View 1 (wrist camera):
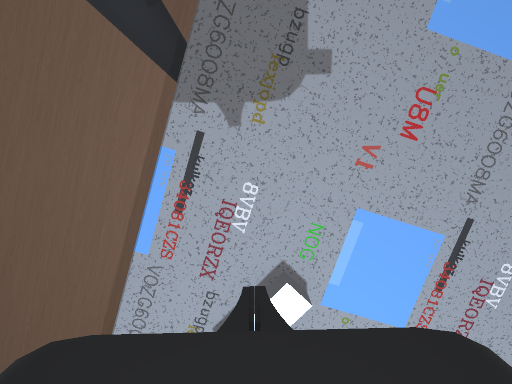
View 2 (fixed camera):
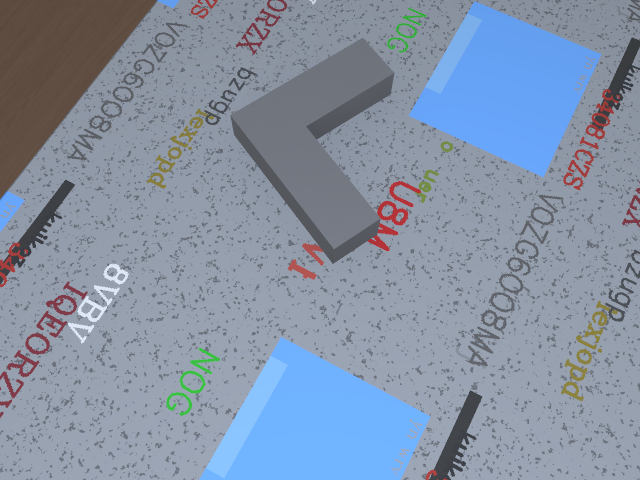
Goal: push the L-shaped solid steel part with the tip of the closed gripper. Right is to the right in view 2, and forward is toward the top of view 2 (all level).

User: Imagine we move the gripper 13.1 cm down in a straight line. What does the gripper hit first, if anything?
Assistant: The table
